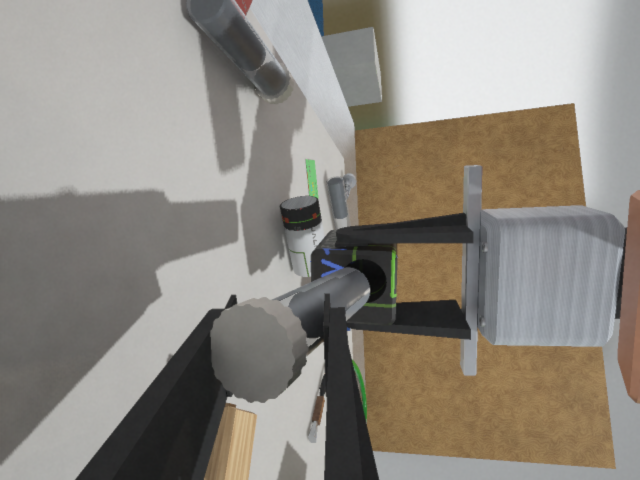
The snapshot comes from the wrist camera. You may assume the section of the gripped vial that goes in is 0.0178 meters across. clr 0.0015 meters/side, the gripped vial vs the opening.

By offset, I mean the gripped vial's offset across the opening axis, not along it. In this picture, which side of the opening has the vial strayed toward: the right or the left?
It has strayed toward the left.
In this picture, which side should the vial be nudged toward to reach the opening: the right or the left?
It should be nudged toward the right.
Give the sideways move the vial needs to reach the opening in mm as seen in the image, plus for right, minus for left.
+5 mm
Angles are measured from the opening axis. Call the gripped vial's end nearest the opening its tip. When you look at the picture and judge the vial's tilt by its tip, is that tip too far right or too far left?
The tip is too far right.
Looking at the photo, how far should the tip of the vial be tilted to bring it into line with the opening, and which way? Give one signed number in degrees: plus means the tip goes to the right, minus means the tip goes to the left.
-12°
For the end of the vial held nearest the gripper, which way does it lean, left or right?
left
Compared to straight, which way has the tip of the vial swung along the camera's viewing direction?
Away from the camera
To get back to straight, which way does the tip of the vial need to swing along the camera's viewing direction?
Toward the camera
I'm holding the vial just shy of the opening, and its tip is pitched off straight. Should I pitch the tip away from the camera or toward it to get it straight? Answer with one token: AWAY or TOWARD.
TOWARD
